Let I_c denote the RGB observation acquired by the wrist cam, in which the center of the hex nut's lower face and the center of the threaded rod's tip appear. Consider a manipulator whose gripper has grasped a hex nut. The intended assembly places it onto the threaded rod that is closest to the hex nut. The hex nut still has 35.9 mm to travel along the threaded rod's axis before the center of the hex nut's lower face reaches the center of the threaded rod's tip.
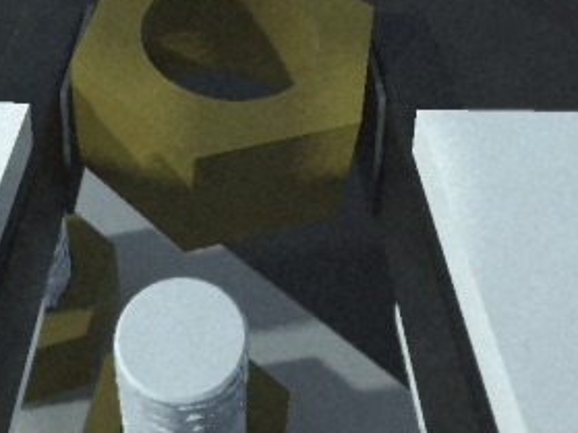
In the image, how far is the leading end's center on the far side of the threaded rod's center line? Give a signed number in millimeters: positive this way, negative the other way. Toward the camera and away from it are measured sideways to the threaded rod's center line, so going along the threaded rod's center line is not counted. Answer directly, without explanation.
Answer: 7
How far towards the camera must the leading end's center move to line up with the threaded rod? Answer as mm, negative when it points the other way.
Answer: 7
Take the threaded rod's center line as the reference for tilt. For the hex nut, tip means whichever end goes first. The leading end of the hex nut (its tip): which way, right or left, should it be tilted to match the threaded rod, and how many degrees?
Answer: Right, 4°
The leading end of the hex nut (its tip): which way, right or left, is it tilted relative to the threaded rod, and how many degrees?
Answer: Left, 4°
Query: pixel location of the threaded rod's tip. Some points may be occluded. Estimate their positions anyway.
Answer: (181, 334)
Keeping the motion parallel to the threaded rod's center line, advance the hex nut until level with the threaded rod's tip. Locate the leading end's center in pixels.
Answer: (216, 290)
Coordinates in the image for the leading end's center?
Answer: (218, 128)
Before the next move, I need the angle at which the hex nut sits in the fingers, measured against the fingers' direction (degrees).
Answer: 73 degrees
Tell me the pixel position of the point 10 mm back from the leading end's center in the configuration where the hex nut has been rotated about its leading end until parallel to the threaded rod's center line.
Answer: (219, 72)
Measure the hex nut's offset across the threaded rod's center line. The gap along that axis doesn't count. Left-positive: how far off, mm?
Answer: -5 mm
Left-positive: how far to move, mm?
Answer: 5 mm
